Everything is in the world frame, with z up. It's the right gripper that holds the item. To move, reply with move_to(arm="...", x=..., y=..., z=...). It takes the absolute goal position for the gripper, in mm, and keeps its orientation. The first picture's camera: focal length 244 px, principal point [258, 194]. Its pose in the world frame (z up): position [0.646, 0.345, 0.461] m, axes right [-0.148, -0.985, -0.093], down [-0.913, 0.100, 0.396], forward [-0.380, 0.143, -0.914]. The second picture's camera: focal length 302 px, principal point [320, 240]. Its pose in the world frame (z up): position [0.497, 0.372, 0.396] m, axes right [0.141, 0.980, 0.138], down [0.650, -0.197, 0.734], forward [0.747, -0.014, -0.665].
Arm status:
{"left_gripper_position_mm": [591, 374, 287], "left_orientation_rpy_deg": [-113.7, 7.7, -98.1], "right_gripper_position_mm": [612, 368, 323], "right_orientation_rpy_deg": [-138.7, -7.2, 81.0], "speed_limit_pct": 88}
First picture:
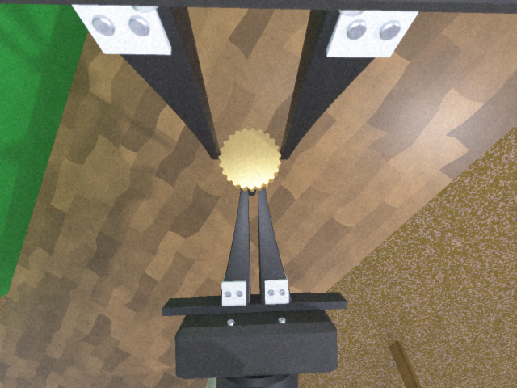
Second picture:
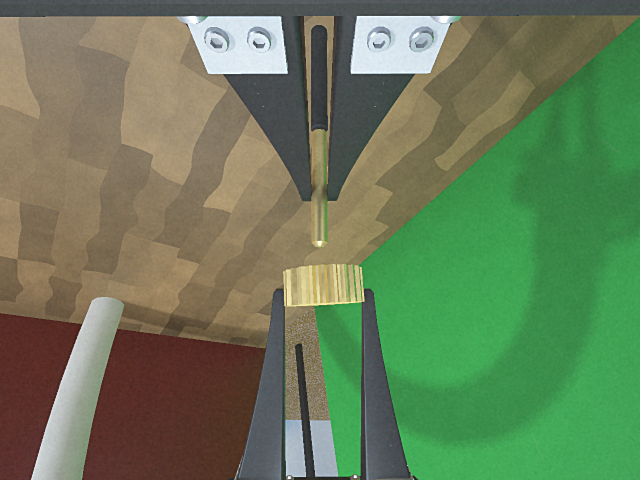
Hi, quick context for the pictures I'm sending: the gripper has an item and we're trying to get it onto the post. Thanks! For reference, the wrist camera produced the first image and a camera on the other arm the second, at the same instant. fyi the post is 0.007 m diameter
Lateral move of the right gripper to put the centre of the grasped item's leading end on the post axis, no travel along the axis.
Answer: move_to(arm="right", x=606, y=367, z=326)
